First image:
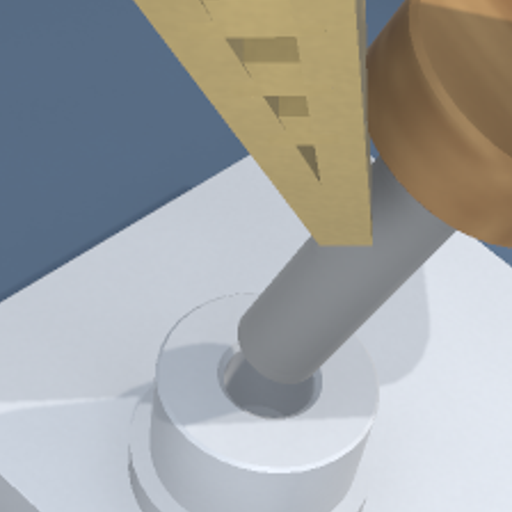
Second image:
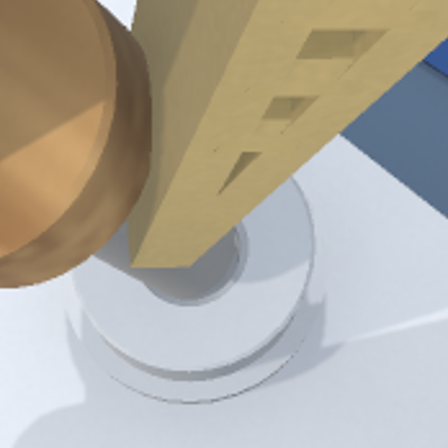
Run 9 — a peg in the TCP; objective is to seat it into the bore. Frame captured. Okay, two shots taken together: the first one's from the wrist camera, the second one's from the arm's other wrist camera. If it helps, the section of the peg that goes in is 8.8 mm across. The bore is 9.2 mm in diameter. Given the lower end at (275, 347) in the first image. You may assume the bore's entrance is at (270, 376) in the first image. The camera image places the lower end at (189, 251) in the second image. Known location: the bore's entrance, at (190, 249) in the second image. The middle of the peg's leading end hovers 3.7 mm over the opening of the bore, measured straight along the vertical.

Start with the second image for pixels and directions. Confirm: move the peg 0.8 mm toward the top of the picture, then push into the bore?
Not yet. Swing the peg's upper end 19° to the right and 4° toward the bottom of the picture, pivoting on its lower end. Then make that move, and push it straight in.
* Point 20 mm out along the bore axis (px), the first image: (300, 238)
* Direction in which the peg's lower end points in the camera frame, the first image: [-0.54, 0.41, 0.74]
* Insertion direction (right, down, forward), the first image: [-0.23, 0.54, 0.81]
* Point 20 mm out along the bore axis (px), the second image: (186, 205)
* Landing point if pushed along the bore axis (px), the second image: (190, 258)
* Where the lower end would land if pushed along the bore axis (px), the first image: (270, 370)
